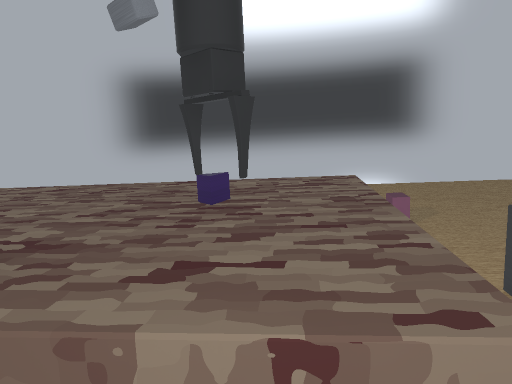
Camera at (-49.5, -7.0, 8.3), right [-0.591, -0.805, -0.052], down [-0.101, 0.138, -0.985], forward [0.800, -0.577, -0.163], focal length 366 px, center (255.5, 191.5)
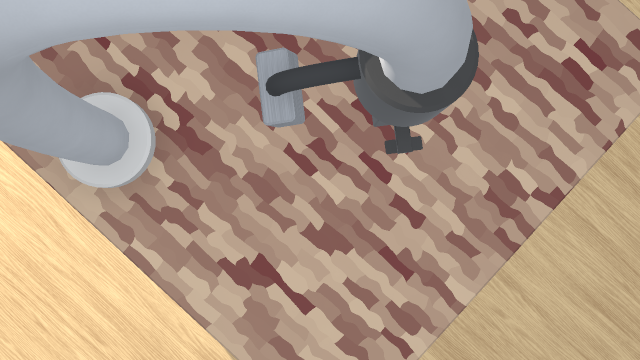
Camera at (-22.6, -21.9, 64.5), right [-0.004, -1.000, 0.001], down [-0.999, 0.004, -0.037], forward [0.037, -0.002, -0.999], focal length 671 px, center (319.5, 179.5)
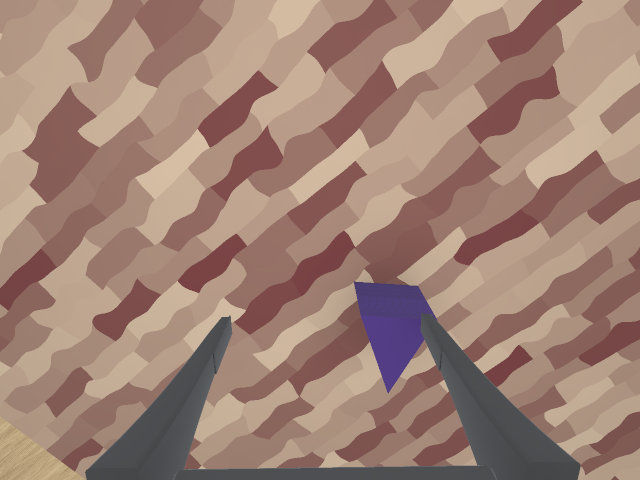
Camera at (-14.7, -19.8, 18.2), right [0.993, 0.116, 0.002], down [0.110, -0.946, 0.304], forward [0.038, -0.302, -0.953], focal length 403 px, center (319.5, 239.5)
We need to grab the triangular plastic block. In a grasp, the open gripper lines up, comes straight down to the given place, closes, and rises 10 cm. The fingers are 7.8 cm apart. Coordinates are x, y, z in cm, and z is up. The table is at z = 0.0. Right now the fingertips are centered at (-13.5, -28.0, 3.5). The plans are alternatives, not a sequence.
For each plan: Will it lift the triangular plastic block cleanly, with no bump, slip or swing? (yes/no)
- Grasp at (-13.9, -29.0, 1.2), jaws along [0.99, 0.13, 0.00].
no
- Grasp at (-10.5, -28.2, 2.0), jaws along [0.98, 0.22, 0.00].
yes
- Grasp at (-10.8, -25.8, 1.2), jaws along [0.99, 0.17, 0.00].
no
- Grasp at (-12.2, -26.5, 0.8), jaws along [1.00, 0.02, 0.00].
no
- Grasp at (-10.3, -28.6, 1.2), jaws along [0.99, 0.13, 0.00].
yes
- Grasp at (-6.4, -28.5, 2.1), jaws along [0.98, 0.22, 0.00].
no
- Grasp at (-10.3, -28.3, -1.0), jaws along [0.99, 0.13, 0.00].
no
